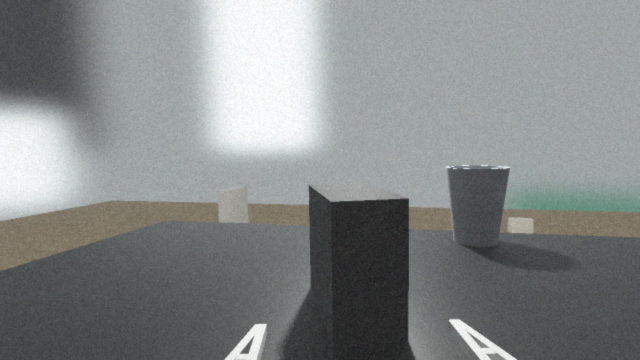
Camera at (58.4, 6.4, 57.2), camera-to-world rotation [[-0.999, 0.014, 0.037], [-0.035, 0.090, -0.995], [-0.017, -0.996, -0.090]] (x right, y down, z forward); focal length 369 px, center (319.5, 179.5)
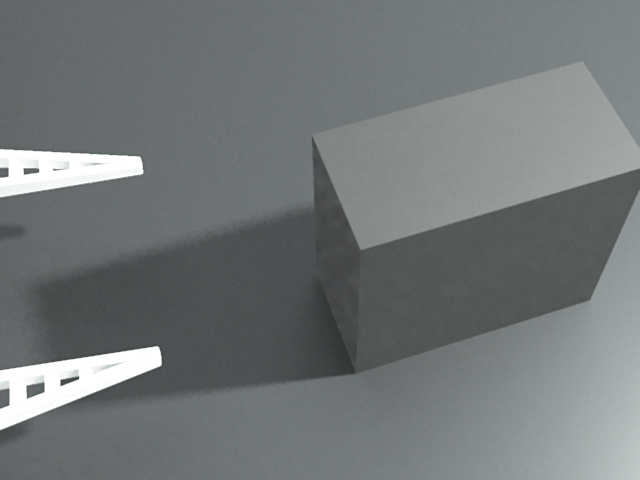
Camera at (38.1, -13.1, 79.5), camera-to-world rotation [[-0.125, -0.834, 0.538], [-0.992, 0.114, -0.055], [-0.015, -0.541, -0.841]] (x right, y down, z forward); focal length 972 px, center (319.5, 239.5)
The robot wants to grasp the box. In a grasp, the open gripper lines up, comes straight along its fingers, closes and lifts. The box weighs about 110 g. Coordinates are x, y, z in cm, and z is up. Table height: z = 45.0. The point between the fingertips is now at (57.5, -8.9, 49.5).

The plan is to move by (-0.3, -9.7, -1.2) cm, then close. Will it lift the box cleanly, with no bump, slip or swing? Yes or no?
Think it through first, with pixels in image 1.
Open fingertips: (296, 276) and (408, 273)
Their height above the table: 3.3 cm
Way in: clear.
The fingers overlap it by 3.5 cm from their tips.
Width at the pads: 5.0 cm
Once gripped, the pads press on it head-on.
Weight: about 110 g
Center of mass: (350, 250)
The pads can hold that.
Answer: Yes

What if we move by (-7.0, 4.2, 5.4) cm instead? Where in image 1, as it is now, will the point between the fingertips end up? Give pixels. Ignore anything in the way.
(604, 222)

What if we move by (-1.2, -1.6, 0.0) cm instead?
(382, 310)
